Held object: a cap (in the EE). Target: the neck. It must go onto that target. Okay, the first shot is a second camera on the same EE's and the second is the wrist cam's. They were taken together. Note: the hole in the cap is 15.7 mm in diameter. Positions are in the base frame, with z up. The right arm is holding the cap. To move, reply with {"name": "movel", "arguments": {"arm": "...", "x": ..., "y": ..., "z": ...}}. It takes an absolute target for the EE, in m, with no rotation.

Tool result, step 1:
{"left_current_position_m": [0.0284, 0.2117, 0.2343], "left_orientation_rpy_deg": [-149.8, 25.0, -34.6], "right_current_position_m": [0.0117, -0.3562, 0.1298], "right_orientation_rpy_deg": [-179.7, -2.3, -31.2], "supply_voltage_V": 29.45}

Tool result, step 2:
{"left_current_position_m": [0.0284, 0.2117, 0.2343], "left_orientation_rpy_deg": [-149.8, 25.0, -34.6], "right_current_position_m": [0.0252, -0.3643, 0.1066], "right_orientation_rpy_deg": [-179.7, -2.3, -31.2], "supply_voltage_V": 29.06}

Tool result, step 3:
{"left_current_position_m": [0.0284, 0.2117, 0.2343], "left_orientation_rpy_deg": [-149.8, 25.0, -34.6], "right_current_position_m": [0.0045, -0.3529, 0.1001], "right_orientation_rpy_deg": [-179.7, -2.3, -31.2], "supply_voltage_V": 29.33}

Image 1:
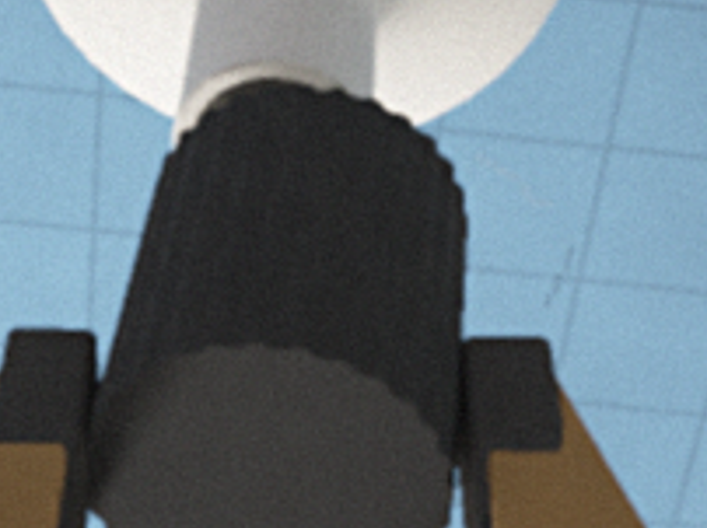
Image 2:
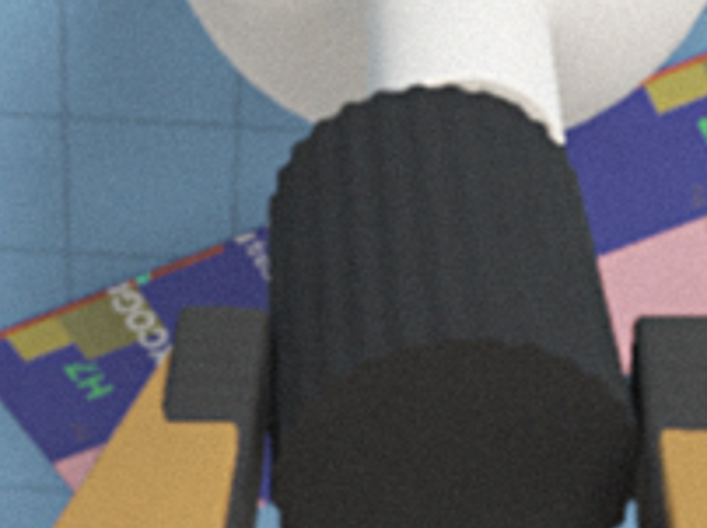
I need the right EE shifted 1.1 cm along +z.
{"name": "movel", "arguments": {"arm": "right", "x": 0.0045, "y": -0.3529, "z": 0.1111}}
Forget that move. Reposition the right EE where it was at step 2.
{"name": "movel", "arguments": {"arm": "right", "x": 0.0252, "y": -0.3643, "z": 0.1066}}
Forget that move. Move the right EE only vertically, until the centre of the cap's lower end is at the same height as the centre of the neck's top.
{"name": "movel", "arguments": {"arm": "right", "x": 0.0045, "y": -0.3529, "z": 0.0928}}
